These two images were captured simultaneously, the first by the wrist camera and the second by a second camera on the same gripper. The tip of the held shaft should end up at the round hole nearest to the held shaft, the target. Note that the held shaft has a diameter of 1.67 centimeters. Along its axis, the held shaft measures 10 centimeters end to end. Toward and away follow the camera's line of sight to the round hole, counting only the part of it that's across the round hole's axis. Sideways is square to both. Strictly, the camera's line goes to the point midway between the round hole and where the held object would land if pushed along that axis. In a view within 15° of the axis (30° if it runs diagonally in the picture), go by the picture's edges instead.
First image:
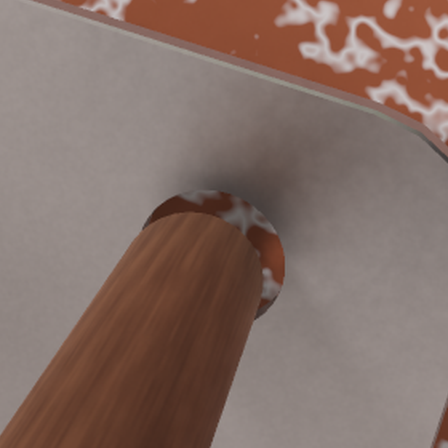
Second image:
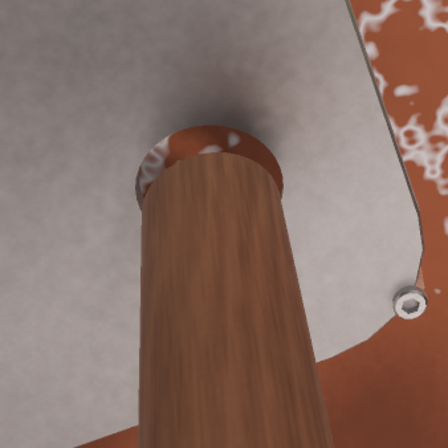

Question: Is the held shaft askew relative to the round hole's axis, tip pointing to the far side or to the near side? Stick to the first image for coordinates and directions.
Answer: far side

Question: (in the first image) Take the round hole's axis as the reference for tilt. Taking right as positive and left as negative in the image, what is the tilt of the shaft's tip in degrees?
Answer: -3°

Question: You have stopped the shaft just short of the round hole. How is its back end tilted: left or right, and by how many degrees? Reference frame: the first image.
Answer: Right, 3°

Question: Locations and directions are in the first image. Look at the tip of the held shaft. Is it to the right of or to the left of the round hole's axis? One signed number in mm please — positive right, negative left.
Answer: -0.6

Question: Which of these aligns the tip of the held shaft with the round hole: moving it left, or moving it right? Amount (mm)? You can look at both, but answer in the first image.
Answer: right, 0.6 mm

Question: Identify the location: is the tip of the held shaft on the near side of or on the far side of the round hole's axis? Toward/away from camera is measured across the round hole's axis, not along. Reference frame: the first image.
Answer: near side

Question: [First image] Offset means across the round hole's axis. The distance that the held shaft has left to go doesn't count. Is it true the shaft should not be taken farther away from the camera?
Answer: No
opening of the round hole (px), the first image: x=210, y=260
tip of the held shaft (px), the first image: x=192, y=280
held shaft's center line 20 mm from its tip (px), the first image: x=152, y=359
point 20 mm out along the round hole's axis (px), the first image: x=155, y=345
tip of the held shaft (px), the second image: x=213, y=209
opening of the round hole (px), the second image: x=211, y=187
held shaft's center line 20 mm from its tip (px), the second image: x=222, y=299
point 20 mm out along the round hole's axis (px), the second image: x=194, y=264
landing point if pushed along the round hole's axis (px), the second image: x=218, y=183
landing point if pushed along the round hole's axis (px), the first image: x=210, y=252
